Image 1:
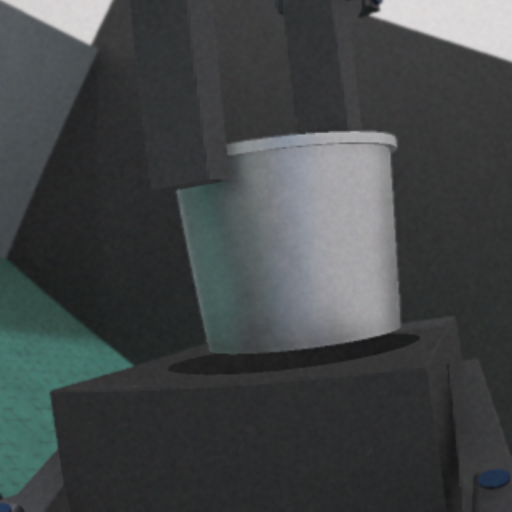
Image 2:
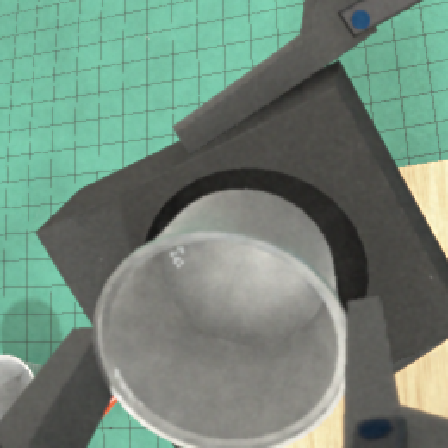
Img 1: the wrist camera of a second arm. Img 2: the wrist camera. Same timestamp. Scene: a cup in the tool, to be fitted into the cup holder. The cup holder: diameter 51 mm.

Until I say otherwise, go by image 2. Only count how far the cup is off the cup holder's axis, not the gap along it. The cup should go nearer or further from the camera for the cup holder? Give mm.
Further, 1.8 mm.
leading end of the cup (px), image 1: [305, 339]
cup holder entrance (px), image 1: [293, 353]
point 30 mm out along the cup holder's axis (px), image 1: [274, 207]
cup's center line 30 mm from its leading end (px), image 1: [285, 193]
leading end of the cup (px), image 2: [245, 270]
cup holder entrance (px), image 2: [253, 275]
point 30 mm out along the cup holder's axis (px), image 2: [235, 336]
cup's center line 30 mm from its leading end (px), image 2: [226, 331]
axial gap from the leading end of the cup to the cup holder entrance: 2.7 mm
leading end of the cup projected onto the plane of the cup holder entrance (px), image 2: [247, 265]
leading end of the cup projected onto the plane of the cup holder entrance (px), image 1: [307, 352]
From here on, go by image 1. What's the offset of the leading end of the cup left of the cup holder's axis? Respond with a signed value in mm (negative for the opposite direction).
-2.6
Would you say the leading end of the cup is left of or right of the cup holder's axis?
right
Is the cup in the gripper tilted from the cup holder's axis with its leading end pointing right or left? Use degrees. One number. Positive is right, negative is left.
0
